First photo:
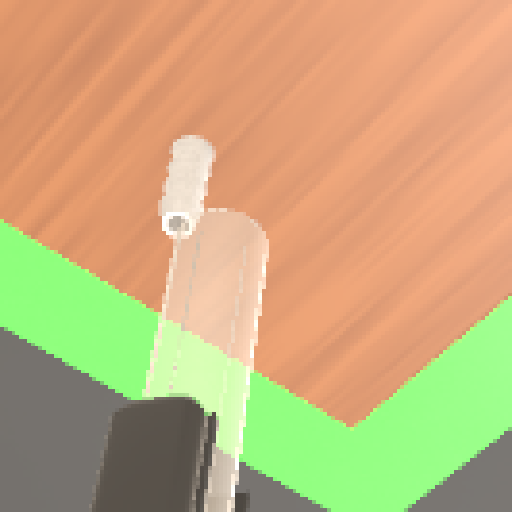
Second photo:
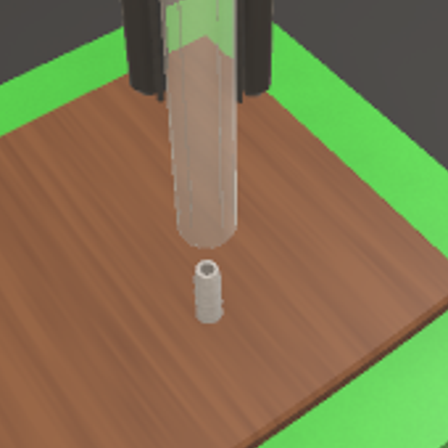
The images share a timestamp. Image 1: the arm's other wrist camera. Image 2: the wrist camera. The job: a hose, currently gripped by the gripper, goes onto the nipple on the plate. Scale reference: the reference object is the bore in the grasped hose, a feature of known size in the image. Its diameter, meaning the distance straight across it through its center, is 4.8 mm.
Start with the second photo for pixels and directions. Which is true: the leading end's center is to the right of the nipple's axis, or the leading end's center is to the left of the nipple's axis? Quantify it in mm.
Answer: 0.3 mm right
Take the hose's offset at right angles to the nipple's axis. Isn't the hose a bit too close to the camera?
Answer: No
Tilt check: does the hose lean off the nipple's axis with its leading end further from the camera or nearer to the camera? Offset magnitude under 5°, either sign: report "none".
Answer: none
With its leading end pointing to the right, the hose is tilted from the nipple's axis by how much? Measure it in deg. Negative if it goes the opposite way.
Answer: 0
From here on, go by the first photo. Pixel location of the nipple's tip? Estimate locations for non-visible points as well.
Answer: (178, 224)
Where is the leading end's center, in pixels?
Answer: (222, 242)
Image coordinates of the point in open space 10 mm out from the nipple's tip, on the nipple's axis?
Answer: (164, 288)
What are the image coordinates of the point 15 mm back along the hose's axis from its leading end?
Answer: (205, 344)
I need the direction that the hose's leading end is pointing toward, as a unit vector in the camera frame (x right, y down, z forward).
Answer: [0.00, -0.68, 0.73]
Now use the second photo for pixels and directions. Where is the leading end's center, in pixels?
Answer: (207, 225)
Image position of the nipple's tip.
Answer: (207, 269)
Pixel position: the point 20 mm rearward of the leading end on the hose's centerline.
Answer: (203, 135)
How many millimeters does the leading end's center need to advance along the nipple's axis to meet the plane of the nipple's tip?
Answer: 4.2 mm
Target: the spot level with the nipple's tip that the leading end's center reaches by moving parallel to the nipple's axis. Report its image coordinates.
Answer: (207, 241)
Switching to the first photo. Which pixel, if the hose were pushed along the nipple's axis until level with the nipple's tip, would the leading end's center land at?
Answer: (227, 216)
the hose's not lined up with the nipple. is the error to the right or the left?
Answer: to the right
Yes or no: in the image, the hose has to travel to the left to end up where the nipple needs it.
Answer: Yes
